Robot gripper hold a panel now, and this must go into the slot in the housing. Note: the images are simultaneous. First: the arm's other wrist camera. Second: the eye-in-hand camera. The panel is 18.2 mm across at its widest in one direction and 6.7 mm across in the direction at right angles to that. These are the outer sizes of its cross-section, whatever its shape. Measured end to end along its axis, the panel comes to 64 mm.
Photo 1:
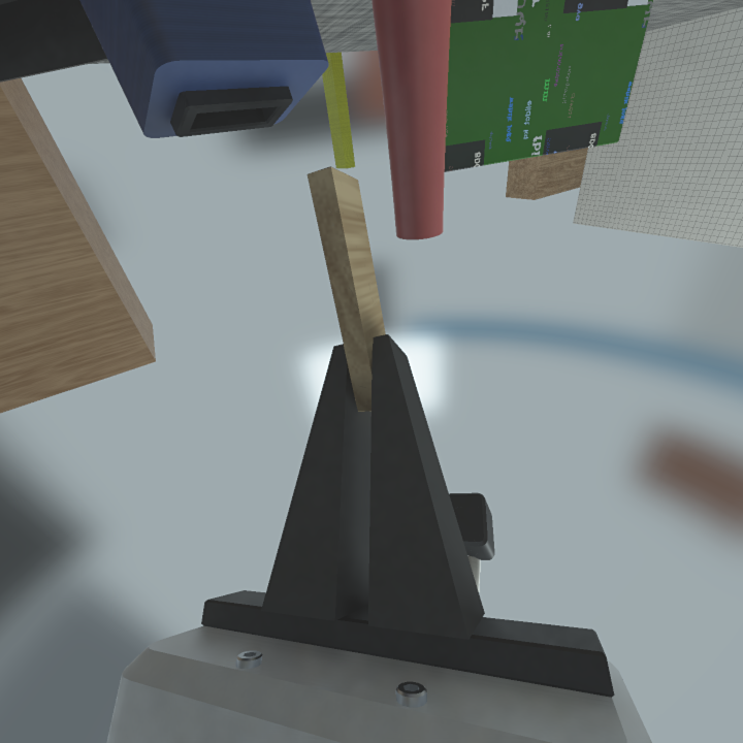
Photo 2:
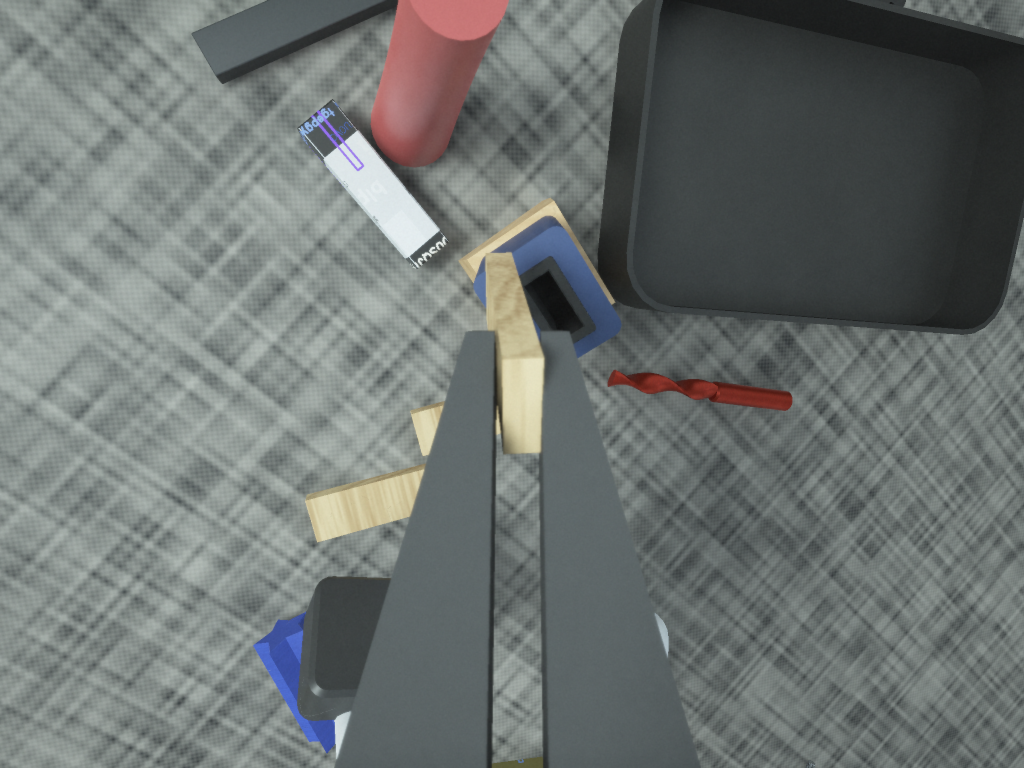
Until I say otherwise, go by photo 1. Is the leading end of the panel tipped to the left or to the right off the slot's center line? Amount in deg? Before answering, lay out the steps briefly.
Leading end at [334, 176]
50 mm back along its center line: [369, 357]
If it were straight, that would be at [388, 348]
The difference has a component of 21.4 px to the left
At about 3.23 px/mm, that's 21.4 / 3.23 = 6.6 mm
Its rear end leans asin(6.6 / 50) = 8° that way, so its leading end points to the right
Answer: 8° right

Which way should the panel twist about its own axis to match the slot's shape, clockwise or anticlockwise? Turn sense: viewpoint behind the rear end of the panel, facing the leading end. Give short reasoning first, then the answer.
Across its leading end, its midline runs from [323, 180] to [345, 173]
Matched to the slot, that would run from [328, 180] to [341, 172]
So it's rolled about 33° clockwise
Answer: Anticlockwise

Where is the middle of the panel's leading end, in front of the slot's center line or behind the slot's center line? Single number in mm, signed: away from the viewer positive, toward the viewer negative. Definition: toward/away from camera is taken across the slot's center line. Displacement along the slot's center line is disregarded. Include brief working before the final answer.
Photo 1: leading end at [334, 176], slot at [236, 119]
Photo 2: leading end at [498, 286], slot at [554, 306]
Let g be the gap along the axis, d the offset away from photo 1's camera, and s the offset to the right in photo 1
s ≈ 18.6 mm
In photo 1 it looks 17.0 mm out along the axis: 0.95 g + 0.31 d - 0.03 s = 17.0
In photo 2 it looks -9.2 mm out along the axis: 0.23 g - 0.71 d - 0.66 s = -9.2
Solving: g = 18.0 mm, d = 1.5 mm
Answer: 1.5

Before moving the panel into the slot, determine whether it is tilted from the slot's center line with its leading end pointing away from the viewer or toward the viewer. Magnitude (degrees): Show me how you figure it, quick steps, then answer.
Leading end at [334, 176]
50 mm back along its center line: [369, 357]
If it were straight, that would be at [388, 348]
The difference has a component of 4.1 px toward the viewer
At about 1.03 px/mm, that's 4.1 / 1.03 = 4.0 mm
Its rear end leans asin(4.0 / 50) = 5° that way, so its leading end points away from the viewer
Answer: 5° away
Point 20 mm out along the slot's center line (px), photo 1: [269, 206]
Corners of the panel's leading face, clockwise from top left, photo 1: [306, 173], [330, 165], [358, 179], [337, 185]
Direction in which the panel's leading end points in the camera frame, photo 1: [-0.18, -0.94, -0.27]
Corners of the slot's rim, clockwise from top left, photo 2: [524, 286], [548, 270], [584, 326], [560, 341]
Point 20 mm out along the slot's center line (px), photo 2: [559, 323]
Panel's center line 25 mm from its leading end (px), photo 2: [505, 322]
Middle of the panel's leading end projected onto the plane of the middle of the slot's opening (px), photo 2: [500, 275]
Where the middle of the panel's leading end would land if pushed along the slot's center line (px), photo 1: [309, 97]
